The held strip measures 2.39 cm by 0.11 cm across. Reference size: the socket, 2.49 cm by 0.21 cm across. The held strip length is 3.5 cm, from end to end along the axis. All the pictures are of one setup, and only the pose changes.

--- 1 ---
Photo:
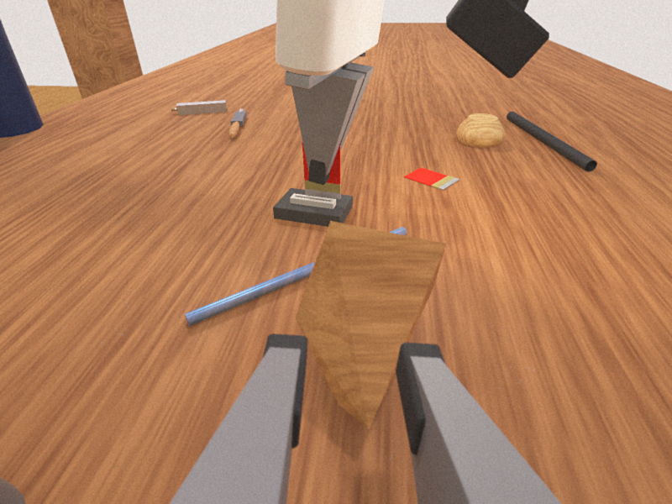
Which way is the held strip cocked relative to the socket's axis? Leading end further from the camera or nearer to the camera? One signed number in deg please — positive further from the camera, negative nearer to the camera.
0.3
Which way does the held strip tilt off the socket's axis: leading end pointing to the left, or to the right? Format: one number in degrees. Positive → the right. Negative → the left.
0.1
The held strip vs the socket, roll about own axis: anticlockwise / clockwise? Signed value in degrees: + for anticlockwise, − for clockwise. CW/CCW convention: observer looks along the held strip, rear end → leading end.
-0.2
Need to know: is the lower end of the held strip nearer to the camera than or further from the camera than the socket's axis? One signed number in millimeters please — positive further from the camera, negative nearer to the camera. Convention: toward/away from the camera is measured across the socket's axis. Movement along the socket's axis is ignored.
1.7
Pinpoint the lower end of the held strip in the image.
[322, 196]

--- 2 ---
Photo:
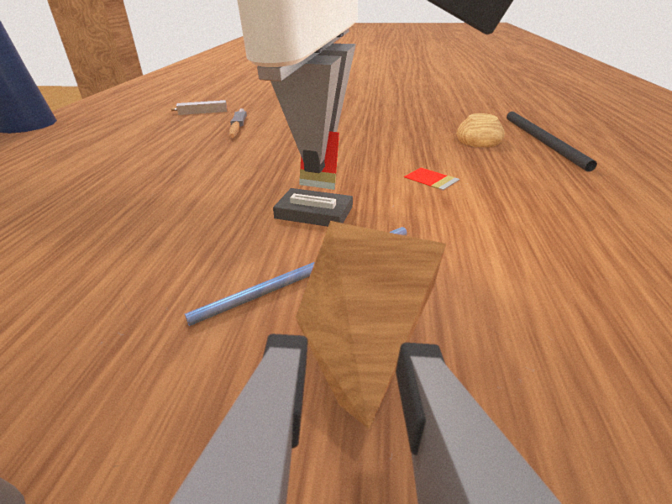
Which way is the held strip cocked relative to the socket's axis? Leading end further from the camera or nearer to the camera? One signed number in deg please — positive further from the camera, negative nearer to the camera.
-14.6
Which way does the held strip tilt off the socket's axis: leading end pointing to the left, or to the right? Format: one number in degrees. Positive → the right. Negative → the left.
-6.2
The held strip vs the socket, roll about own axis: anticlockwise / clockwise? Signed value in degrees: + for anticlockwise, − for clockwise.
-1.1
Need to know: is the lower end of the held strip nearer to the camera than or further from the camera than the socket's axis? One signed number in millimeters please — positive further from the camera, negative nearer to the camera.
3.1
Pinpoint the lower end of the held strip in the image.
[316, 187]

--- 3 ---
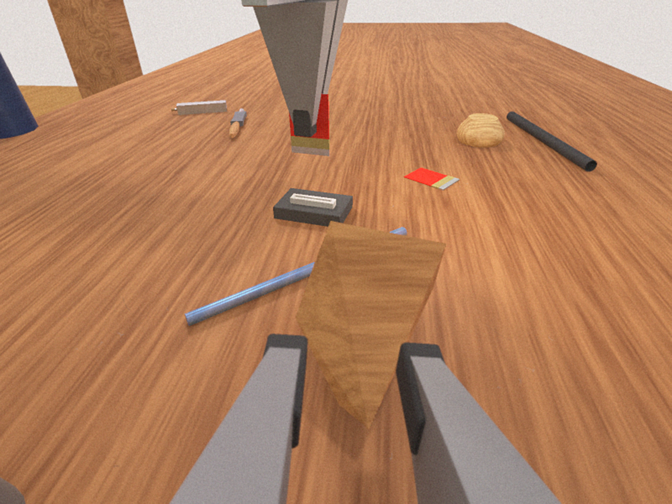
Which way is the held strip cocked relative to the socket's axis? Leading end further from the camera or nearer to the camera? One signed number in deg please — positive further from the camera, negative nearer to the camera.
0.0
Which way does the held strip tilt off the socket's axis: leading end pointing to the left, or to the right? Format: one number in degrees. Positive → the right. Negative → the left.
0.0
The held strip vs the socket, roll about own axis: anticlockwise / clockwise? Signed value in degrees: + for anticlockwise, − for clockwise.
0.0
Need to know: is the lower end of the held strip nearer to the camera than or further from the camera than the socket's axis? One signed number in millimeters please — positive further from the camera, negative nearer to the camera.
0.0
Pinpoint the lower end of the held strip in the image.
[310, 153]

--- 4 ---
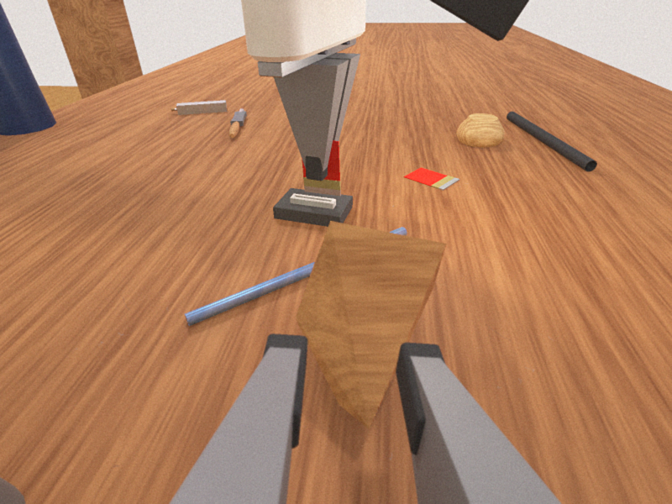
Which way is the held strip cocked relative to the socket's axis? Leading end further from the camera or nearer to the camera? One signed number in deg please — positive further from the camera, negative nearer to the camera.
1.1
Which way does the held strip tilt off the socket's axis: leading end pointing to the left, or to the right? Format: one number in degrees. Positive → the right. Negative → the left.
1.5
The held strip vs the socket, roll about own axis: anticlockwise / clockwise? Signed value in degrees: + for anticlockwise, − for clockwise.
-1.1
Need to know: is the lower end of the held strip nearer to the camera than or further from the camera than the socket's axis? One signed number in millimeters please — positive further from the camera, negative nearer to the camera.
-2.3
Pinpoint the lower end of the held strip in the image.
[322, 193]
